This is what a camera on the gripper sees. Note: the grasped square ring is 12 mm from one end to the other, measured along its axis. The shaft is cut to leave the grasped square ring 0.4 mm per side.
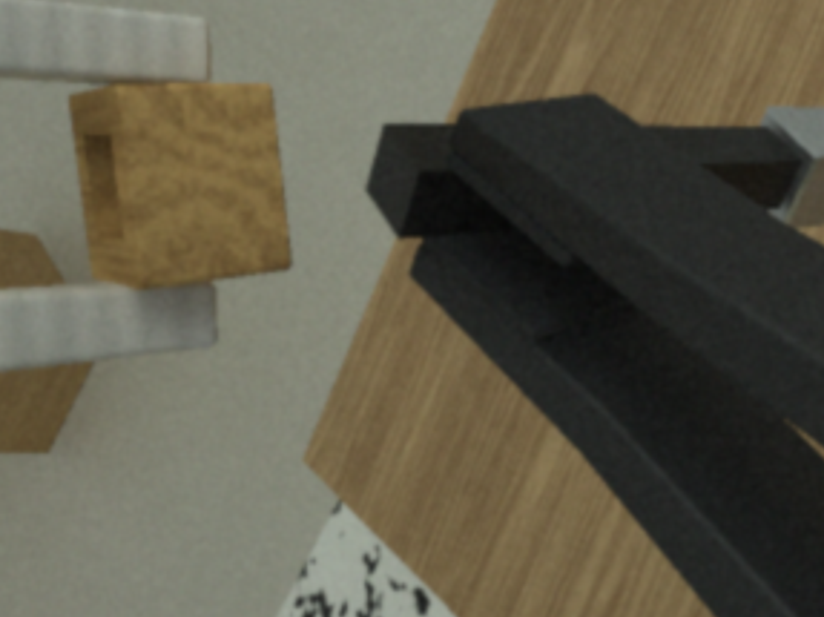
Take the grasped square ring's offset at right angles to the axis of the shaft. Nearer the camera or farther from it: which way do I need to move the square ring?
Nearer the camera.
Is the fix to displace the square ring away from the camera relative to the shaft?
No
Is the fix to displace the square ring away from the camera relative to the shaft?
No
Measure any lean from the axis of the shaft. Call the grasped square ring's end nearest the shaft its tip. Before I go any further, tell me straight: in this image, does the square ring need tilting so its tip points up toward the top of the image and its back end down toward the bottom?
No
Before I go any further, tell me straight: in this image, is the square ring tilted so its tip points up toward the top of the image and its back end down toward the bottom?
Yes
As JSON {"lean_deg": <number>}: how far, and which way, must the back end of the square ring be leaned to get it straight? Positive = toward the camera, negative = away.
{"lean_deg": 2}
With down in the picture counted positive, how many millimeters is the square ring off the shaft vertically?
-1 mm
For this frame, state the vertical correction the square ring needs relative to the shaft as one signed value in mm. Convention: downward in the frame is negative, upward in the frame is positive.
-1 mm
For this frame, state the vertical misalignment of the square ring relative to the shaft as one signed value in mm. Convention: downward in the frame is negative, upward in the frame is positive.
+1 mm
